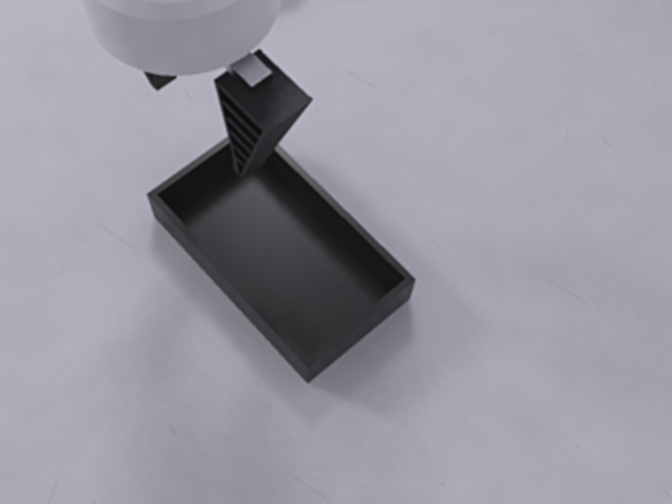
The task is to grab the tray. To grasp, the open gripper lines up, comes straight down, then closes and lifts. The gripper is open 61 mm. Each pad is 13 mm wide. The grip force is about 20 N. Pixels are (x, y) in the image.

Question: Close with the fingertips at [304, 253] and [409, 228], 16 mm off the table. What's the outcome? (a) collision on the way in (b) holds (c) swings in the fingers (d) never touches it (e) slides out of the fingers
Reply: b
